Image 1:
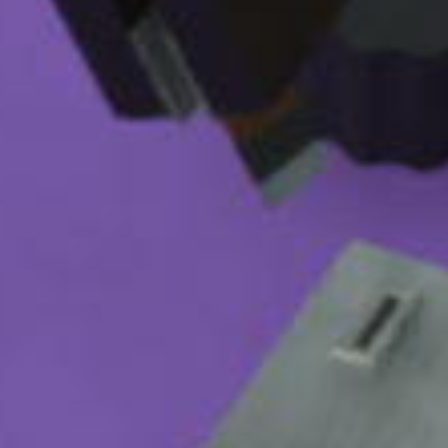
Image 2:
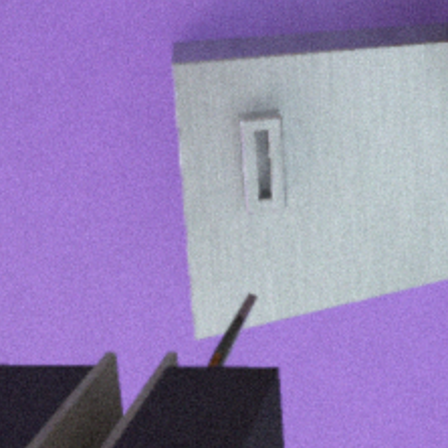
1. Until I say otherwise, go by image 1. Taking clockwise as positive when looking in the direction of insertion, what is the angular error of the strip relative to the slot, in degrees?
26.1°
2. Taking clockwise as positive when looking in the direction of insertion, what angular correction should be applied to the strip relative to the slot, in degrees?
-26.1°
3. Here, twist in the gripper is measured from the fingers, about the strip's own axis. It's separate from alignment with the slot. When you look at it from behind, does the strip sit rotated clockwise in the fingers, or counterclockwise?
clockwise
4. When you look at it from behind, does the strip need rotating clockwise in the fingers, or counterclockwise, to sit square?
counterclockwise
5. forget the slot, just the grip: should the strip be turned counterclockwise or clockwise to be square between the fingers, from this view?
counterclockwise
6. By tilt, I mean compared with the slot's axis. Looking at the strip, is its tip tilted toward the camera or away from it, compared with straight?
toward
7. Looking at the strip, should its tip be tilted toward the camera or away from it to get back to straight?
away
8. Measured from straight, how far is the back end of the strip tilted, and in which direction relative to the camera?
9.5°, away from the camera
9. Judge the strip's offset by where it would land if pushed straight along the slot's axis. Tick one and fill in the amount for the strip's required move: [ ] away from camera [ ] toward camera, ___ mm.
Away from camera, 5.0 mm
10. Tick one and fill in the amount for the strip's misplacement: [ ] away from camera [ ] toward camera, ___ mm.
Toward camera, 5.0 mm
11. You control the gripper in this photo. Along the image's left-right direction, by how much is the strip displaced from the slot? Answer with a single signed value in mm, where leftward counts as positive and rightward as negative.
+10.2 mm
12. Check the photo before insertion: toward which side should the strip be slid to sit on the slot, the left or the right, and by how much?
The right, 10.2 mm
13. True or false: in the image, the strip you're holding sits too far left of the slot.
True
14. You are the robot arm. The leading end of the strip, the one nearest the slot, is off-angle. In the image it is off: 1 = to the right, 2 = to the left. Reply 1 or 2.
1
